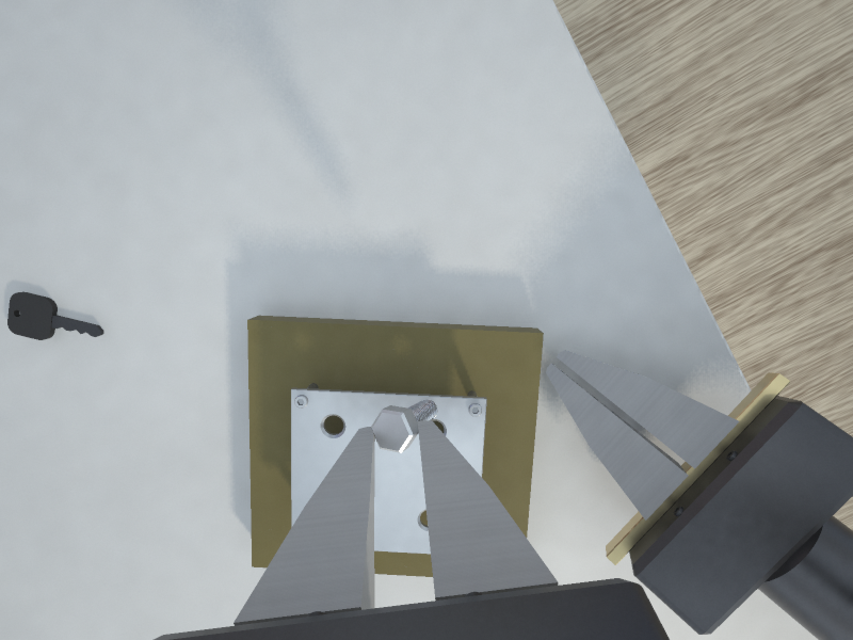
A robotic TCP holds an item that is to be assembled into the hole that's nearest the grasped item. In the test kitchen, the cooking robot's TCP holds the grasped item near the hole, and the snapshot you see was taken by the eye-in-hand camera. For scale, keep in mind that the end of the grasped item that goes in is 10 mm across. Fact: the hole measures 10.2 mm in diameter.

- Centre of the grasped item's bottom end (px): (428, 409)
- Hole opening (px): (433, 431)
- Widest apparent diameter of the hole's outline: 21 px
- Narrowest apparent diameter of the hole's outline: 19 px
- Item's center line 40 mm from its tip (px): (390, 431)
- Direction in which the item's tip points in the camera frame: [0.36, -0.03, 0.93]
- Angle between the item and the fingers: 34.9°
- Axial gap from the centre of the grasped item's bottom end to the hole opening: 14 mm
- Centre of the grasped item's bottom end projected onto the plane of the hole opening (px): (428, 399)
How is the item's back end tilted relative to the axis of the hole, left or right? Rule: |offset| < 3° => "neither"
Left
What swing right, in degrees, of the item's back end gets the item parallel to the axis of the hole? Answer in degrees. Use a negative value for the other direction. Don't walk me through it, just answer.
+19.8
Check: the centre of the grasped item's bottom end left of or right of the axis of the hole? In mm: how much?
Left, 3 mm
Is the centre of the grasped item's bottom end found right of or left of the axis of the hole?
Left
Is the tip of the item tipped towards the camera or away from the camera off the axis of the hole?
Away
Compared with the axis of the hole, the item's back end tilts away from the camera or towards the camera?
Towards
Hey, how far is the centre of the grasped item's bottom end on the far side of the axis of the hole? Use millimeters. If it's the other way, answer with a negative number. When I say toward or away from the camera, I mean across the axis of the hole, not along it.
-16
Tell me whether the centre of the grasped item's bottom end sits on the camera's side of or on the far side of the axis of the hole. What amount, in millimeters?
Camera's side, 16 mm
